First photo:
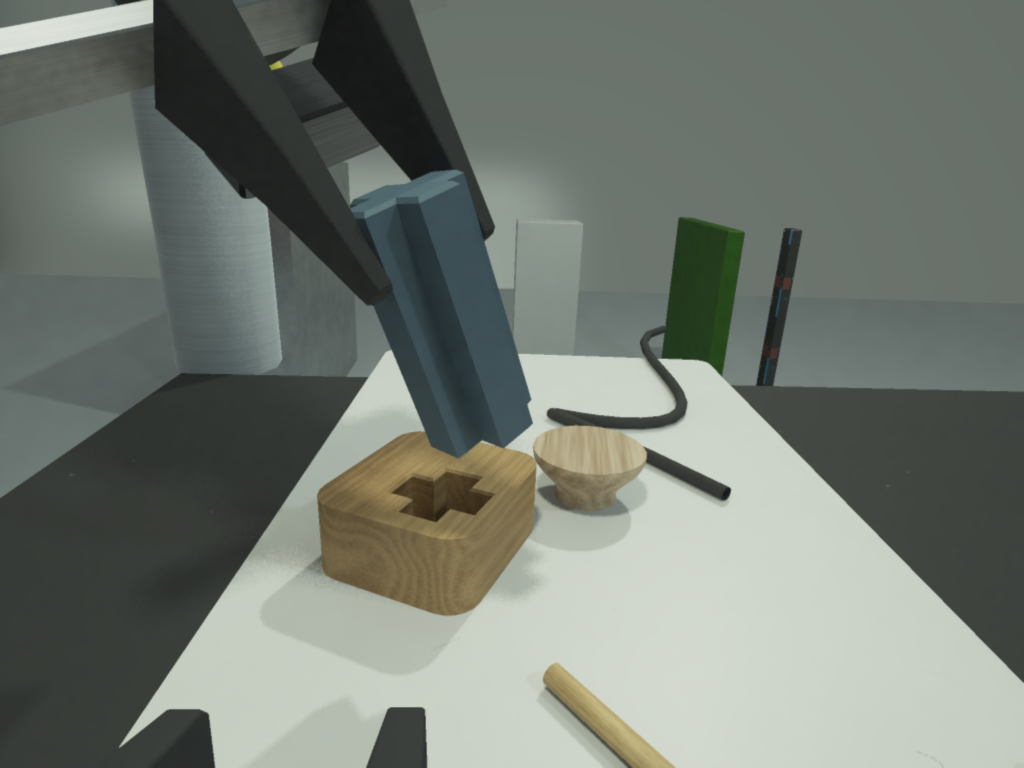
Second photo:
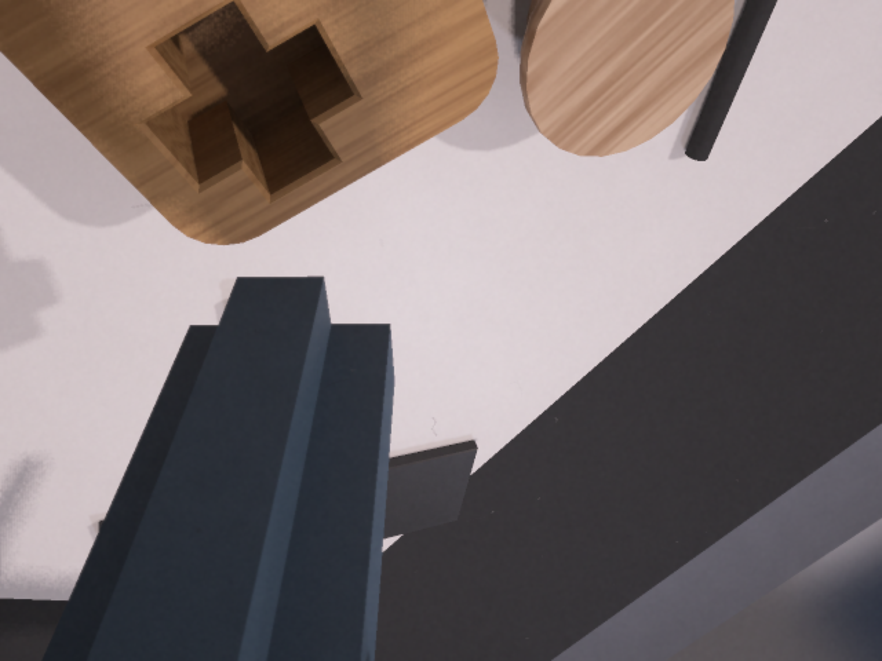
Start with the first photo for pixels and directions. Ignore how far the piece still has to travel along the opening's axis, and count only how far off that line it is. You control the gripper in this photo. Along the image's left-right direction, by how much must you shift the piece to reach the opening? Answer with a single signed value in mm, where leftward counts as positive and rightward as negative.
+13.9 mm
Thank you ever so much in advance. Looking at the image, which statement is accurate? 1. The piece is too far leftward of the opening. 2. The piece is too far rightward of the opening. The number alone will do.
2
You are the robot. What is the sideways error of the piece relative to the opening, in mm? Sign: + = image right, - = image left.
+13.9 mm
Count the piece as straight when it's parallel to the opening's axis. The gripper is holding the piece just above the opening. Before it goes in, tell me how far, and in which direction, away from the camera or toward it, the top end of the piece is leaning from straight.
9 degrees, toward the camera
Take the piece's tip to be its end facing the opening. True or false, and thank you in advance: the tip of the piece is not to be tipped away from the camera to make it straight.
True
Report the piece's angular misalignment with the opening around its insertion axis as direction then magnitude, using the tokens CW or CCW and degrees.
CW 23
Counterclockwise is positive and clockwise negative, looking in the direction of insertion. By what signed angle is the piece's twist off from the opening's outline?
-23°
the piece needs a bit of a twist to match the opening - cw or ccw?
ccw
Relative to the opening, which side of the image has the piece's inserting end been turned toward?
Right
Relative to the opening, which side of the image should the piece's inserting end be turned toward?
Left
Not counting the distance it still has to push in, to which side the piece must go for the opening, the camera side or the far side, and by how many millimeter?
To the far side, 21.1 mm.
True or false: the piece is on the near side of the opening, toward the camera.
True
